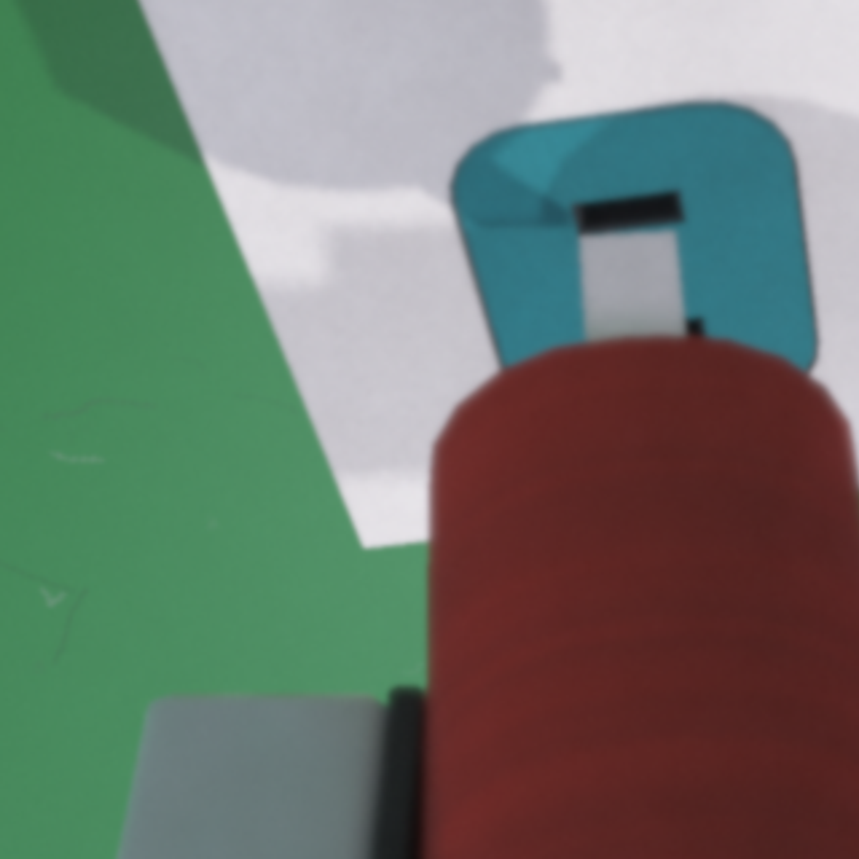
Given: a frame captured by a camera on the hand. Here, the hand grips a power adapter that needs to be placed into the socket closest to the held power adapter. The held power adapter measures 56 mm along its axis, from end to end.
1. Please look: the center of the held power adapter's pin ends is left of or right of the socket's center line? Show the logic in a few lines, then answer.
Leading end at (629, 308), socket at (642, 277)
Gap along the axis ≈ 9.7 mm
Pushed straight in, it lands at (626, 215)
Its miss has a component of 13.6 px left
Scale that way ≈ 13.58 px/mm
Offset = 13.6 / 13.58 = 1.0 mm
So: left
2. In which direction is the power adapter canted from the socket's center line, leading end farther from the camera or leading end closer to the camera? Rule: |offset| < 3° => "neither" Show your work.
If it were straight, the power adapter would be seen about 43° from end-on
It's seen about 43° from end-on
Its rear end leans 43 - 43 = 0°
So: neither
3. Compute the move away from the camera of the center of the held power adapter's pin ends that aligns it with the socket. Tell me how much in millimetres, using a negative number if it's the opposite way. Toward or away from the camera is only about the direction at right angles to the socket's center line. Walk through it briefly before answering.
Leading end at (629, 308), socket at (642, 277)
Gap along the axis ≈ 9.7 mm
Pushed straight in, it lands at (626, 215)
Its miss has a component of 62.2 px closer to the camera
Scale that way ≈ 10.23 px/mm
Offset = 62.2 / 10.23 = 6.1 mm
So: 6.1
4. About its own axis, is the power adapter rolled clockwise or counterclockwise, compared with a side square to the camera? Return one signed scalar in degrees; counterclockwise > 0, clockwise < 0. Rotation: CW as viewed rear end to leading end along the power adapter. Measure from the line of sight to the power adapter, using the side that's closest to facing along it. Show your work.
Across its leading end, its midline runs from (583, 310) to (674, 306)
Square to the camera, that would run from (583, 312) to (674, 305)
So it's rolled about 2° clockwise
So: -2
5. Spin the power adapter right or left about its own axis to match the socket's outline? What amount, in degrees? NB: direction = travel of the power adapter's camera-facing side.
8° left
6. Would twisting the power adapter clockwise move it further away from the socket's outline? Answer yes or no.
Yes
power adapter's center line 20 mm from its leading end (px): (646, 526)
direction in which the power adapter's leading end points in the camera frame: [-0.07, -0.76, 0.64]
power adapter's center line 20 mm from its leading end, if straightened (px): (635, 527)
